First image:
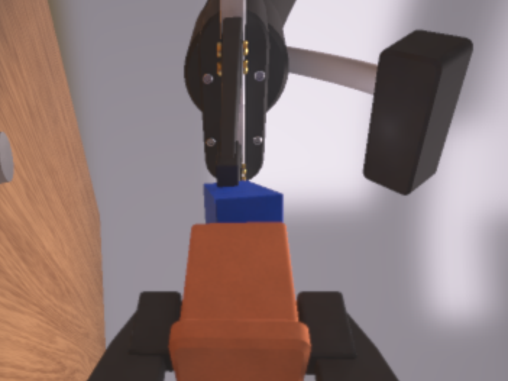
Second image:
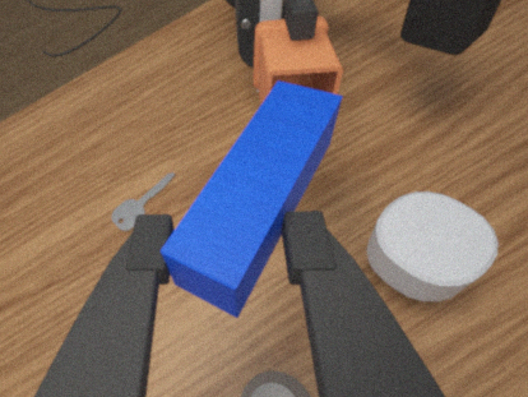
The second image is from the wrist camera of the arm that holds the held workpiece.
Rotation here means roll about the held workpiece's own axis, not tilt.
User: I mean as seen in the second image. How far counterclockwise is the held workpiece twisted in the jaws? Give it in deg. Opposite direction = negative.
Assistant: +2

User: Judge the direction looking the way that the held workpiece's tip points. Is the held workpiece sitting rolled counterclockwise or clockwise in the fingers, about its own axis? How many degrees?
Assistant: counterclockwise, 2 degrees
